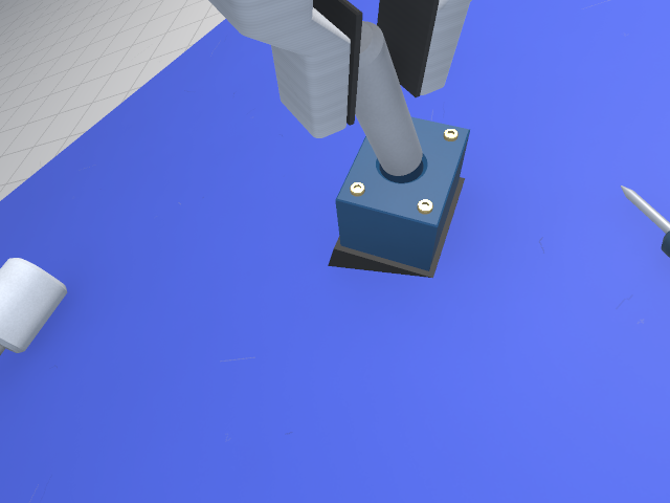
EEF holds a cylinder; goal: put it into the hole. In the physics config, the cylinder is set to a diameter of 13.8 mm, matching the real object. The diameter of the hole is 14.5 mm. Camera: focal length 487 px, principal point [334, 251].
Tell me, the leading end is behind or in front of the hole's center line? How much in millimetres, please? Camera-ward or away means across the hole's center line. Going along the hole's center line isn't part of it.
0.2 mm behind
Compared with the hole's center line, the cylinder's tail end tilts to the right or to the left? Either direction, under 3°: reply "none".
left
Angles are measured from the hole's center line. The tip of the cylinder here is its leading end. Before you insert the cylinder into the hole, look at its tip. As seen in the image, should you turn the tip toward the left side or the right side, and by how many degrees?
The left side, 13.7 degrees
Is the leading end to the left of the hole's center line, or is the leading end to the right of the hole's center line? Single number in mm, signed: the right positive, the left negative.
+0.2
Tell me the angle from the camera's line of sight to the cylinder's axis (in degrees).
31.6
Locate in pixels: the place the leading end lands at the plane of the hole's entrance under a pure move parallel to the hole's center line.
[402, 163]
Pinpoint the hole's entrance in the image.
[401, 163]
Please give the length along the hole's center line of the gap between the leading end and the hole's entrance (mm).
1.7
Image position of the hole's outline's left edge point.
[379, 162]
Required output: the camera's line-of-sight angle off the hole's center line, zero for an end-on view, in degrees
41.4
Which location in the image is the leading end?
[402, 159]
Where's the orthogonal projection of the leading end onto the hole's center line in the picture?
[401, 160]
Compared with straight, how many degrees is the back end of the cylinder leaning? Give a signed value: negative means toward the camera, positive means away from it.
-13.1°
